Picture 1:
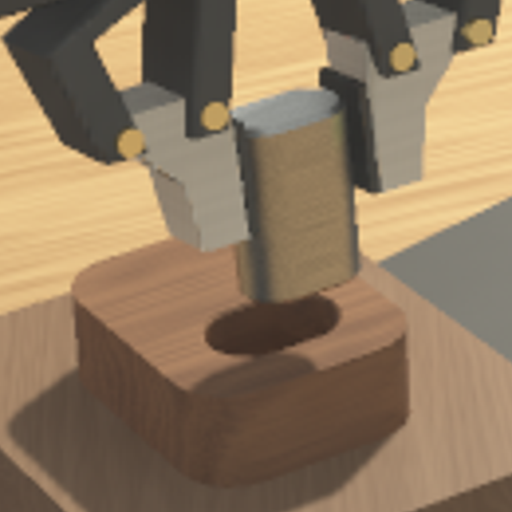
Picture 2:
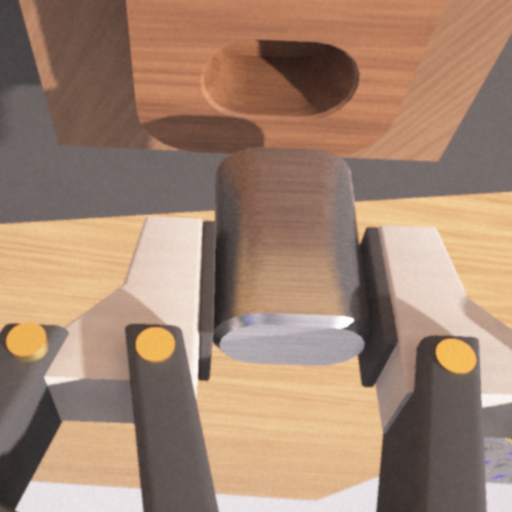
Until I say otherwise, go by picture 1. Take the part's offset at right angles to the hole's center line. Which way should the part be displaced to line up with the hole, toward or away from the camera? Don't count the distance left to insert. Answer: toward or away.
away

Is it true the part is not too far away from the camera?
Yes

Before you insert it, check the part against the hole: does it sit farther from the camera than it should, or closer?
Closer

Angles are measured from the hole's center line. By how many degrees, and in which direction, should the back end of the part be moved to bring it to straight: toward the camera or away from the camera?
5°, toward the camera

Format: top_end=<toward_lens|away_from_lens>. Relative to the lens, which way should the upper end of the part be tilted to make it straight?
top_end=toward_lens

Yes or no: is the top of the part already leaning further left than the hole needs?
yes

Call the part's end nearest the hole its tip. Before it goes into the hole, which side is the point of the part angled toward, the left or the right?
It's angled toward the right.

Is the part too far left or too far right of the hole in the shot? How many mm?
Right, 5.2 mm
